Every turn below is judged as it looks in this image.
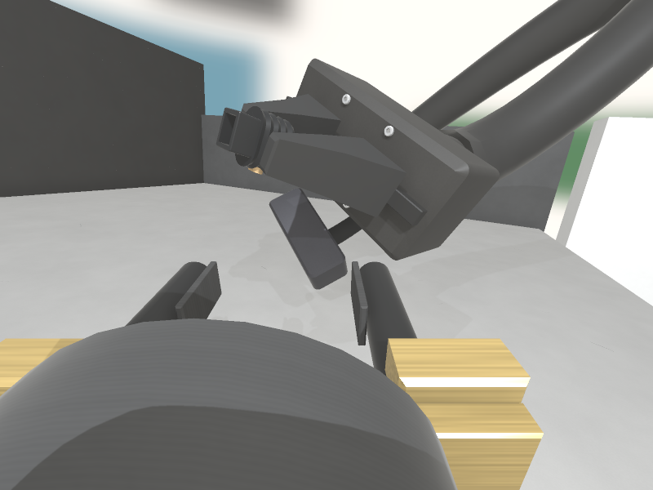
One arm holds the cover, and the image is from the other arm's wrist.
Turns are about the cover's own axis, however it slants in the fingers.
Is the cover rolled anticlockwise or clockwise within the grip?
anticlockwise
